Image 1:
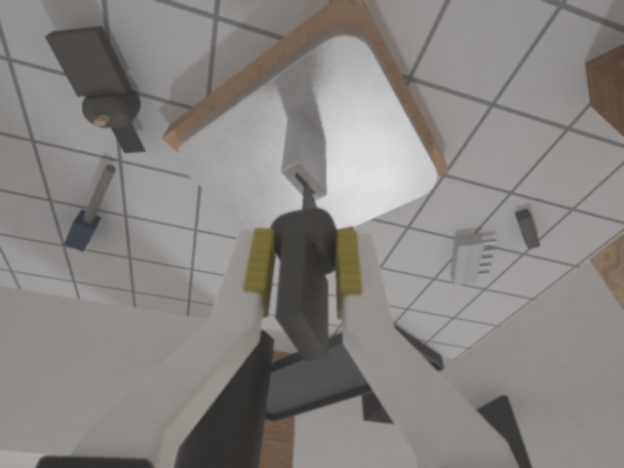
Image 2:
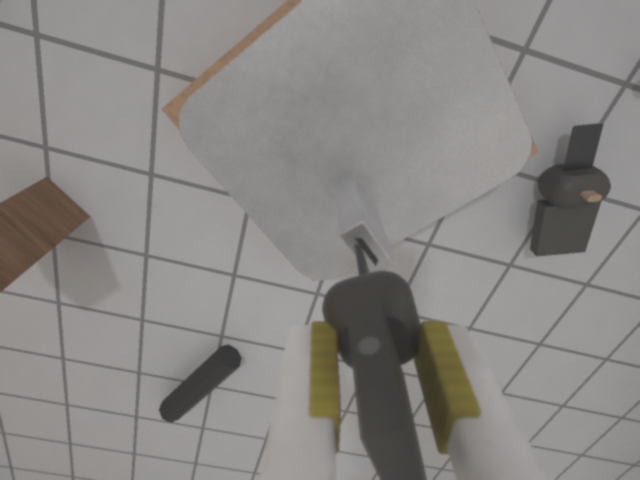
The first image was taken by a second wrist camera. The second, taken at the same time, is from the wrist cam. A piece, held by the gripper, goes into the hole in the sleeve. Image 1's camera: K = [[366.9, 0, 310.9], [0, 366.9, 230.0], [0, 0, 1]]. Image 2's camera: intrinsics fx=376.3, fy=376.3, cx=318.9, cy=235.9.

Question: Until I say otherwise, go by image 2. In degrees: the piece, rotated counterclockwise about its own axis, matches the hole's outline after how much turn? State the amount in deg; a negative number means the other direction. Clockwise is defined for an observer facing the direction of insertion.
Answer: +17
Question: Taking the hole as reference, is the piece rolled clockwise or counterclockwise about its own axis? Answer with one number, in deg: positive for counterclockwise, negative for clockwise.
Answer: -17
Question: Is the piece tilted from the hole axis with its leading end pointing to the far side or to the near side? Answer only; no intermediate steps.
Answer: Near side
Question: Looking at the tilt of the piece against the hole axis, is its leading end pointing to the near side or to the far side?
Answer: Near side
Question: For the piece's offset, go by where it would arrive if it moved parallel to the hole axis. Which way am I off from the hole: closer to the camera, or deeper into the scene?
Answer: Closer to the camera.
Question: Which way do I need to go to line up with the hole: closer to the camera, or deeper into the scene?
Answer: Deeper into the scene.
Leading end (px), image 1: (309, 193)
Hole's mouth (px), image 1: (304, 184)
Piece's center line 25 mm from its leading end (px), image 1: (307, 246)
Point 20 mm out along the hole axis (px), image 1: (302, 225)
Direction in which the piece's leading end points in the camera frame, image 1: [0.02, -0.69, 0.72]
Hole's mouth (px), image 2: (367, 250)
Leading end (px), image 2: (362, 258)
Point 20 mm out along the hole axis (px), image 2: (376, 296)
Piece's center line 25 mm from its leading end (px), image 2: (373, 325)
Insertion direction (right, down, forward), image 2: [0.01, -0.49, 0.87]
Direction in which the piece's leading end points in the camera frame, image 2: [0.00, -0.52, 0.85]
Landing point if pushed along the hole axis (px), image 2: (360, 249)
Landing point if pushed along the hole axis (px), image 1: (310, 185)
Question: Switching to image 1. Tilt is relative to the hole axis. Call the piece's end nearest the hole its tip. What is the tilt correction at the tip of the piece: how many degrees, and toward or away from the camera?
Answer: 2° toward the camera
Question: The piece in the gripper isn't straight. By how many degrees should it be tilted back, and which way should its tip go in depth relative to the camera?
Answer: 2°, tip toward the camera
